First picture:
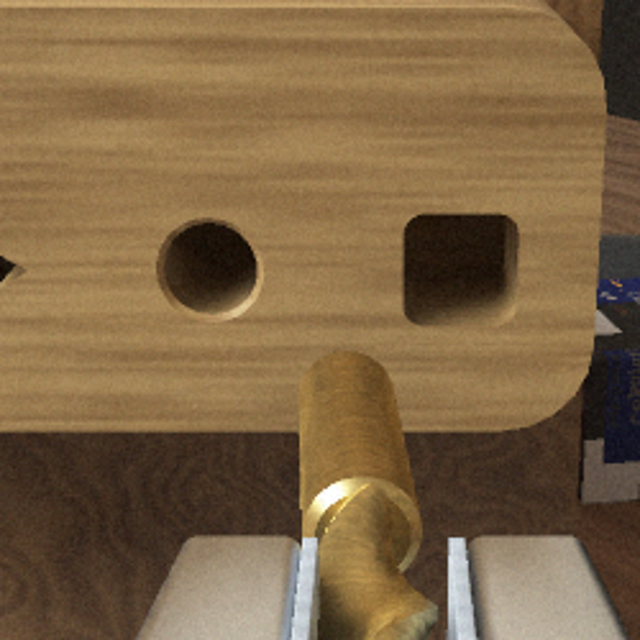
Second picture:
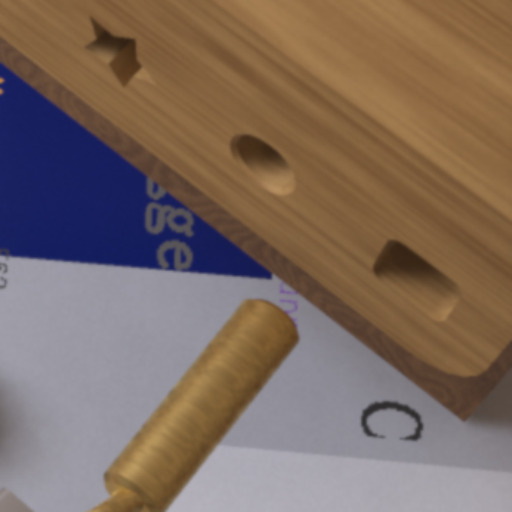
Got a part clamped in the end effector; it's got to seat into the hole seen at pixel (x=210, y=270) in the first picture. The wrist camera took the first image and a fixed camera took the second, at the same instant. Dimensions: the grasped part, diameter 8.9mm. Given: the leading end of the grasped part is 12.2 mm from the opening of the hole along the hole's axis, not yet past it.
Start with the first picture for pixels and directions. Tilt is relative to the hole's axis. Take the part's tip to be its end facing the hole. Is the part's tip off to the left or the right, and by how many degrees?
The left, 3°
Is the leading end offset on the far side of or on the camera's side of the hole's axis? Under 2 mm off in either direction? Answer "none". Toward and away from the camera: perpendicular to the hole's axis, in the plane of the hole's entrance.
Far side
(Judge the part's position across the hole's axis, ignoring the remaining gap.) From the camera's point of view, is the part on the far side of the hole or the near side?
The far side
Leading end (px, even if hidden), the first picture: (345, 394)
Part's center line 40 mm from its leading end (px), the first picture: (368, 584)
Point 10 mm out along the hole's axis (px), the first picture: (198, 298)
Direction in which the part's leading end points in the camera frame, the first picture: [-0.06, -0.38, 0.92]
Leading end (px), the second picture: (273, 317)
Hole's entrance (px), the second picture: (262, 164)
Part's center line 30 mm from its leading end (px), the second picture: (137, 488)
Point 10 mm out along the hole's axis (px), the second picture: (214, 215)
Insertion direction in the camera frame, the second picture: [0.69, -0.67, 0.29]
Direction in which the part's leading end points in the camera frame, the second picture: [0.64, -0.71, 0.30]
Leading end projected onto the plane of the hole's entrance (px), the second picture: (330, 255)
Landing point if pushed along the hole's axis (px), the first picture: (348, 354)
